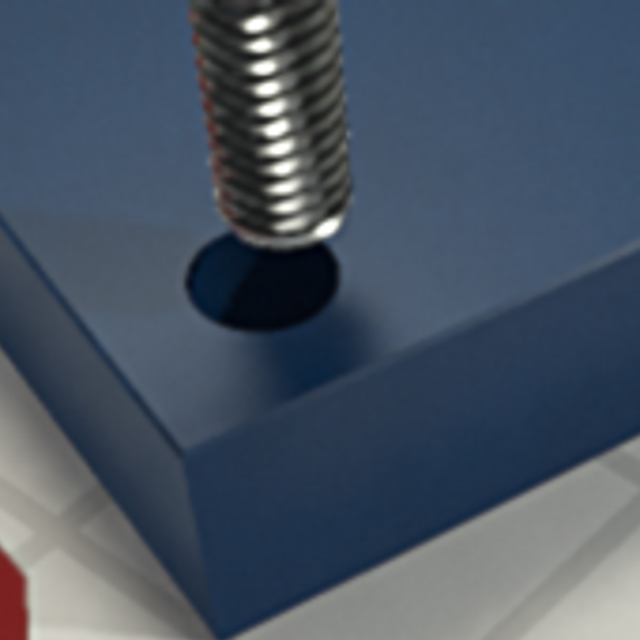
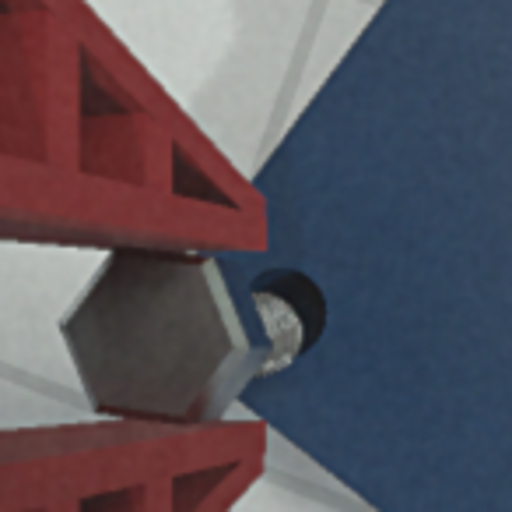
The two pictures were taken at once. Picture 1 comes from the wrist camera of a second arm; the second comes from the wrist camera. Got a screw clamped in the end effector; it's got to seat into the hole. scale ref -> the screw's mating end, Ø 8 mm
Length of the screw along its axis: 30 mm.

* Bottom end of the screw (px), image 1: (285, 204)
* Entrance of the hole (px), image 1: (263, 277)
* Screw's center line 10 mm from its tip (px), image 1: (268, 50)
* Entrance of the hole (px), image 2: (282, 313)
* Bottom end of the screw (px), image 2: (262, 334)
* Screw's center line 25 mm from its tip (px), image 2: (171, 335)
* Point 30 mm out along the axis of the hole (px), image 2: (167, 306)
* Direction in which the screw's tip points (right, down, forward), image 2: [0.03, 0.00, 1.00]
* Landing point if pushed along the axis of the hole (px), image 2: (281, 334)
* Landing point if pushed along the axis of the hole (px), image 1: (296, 287)

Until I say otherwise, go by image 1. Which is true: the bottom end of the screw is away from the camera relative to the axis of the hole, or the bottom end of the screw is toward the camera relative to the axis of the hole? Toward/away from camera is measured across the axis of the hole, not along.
Toward

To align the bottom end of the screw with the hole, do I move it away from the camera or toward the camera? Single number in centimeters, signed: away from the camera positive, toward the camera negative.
0.11

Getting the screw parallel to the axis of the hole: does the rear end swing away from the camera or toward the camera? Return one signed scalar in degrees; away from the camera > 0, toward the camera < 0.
-2

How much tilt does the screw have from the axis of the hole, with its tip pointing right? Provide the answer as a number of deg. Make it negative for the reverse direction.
-1

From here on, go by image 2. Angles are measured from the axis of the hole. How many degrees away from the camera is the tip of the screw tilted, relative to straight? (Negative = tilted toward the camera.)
2°
